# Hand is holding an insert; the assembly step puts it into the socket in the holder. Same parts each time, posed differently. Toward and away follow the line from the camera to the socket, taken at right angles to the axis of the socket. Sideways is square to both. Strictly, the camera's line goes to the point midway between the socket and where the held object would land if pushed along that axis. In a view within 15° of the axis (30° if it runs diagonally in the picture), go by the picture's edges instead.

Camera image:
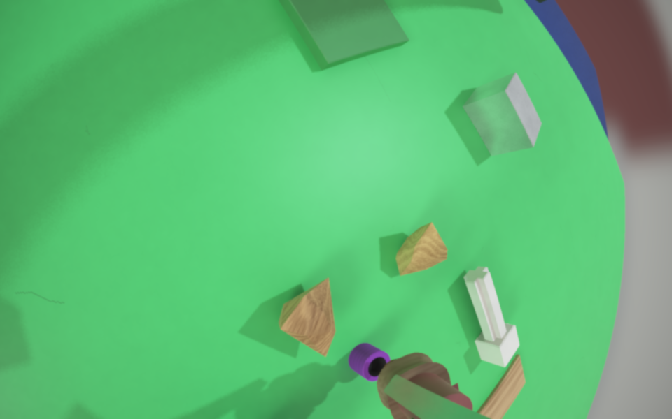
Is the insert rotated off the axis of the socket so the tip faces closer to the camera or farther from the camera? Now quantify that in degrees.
farther, 16 degrees

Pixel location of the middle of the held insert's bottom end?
(393, 369)

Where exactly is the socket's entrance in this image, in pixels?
(377, 366)

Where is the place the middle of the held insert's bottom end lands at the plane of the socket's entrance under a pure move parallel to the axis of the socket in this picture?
(378, 360)

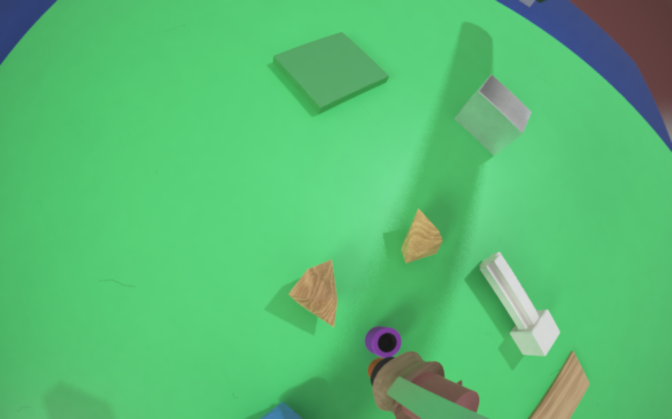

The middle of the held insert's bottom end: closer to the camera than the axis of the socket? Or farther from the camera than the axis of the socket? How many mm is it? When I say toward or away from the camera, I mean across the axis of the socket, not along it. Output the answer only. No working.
closer, 9.4 mm

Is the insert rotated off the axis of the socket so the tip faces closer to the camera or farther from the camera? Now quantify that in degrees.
closer, 21 degrees

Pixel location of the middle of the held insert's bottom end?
(377, 368)

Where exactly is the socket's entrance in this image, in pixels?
(387, 342)

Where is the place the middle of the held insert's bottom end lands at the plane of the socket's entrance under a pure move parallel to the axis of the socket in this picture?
(362, 359)

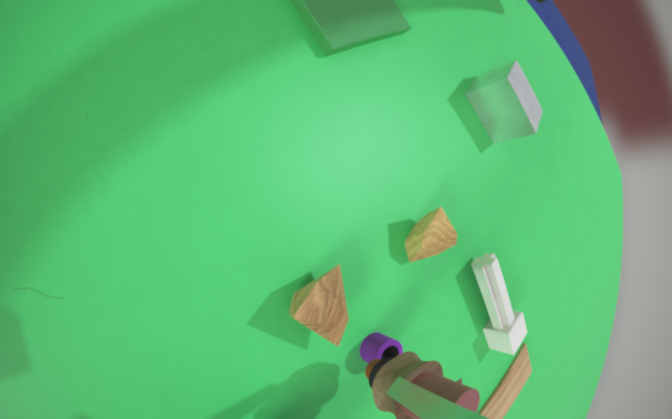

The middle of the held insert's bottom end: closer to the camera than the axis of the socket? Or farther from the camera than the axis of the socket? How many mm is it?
closer, 9.9 mm

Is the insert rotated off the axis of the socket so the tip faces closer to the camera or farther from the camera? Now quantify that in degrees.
closer, 1 degree

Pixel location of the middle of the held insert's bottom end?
(374, 369)

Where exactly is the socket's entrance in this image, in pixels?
(390, 356)

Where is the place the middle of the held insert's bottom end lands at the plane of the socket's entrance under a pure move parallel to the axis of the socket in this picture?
(367, 365)

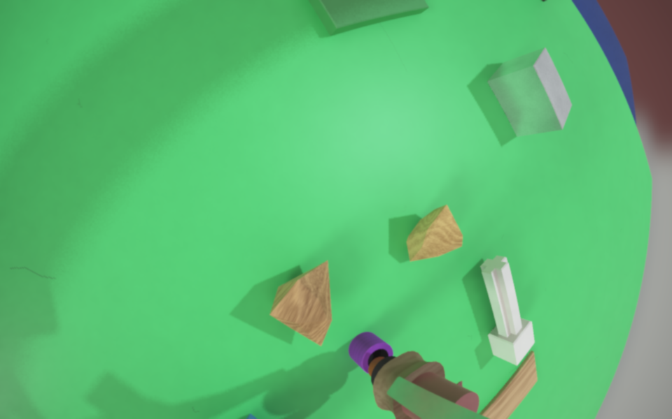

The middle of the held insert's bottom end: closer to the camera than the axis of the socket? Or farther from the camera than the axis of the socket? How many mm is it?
farther, 0.1 mm

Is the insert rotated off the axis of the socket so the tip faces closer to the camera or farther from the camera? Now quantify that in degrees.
0 degrees

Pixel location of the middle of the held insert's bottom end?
(377, 367)

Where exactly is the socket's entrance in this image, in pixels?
(378, 359)

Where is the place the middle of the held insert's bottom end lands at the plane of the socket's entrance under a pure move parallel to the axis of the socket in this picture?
(374, 363)

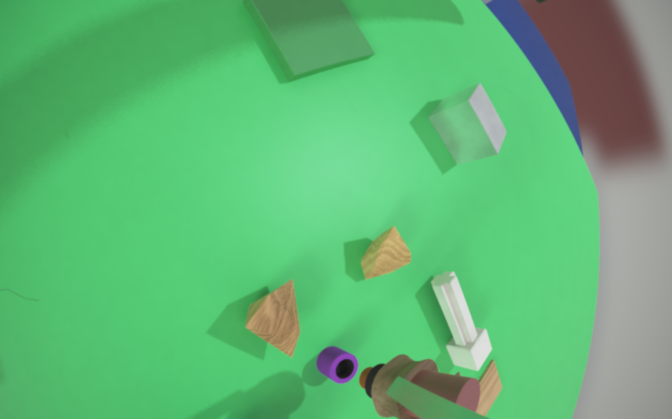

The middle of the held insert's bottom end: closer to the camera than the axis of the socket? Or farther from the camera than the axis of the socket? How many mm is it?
closer, 2.3 mm

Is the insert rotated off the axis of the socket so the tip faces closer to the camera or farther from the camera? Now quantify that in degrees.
closer, 2 degrees

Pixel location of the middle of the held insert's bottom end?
(367, 377)

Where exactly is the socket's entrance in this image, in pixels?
(344, 368)

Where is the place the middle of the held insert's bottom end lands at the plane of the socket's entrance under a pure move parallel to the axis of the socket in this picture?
(343, 365)

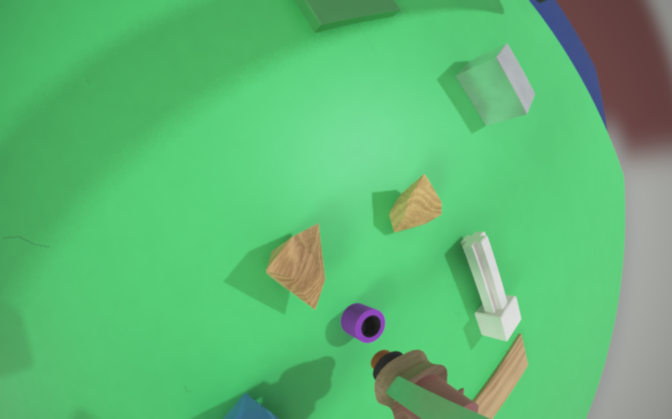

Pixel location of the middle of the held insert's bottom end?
(380, 359)

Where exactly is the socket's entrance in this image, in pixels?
(371, 326)

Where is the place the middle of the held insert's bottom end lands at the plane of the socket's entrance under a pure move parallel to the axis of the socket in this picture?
(368, 352)

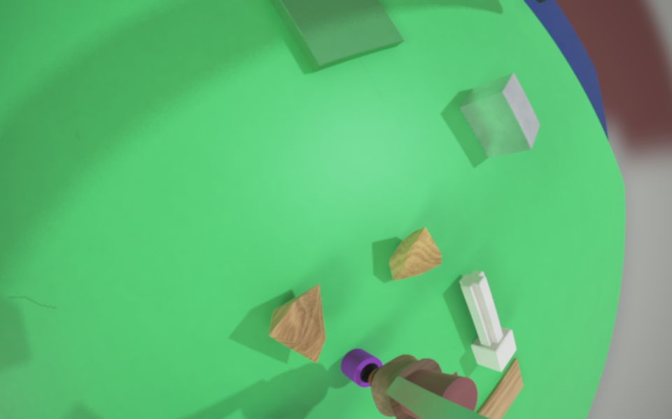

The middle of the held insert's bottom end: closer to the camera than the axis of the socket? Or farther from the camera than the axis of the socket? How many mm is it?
closer, 3.5 mm

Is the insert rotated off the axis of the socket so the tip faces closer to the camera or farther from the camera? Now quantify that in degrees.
farther, 10 degrees

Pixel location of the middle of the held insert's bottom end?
(378, 378)

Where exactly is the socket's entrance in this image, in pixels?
(369, 373)

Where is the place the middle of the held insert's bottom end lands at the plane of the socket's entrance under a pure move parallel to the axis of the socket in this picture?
(365, 370)
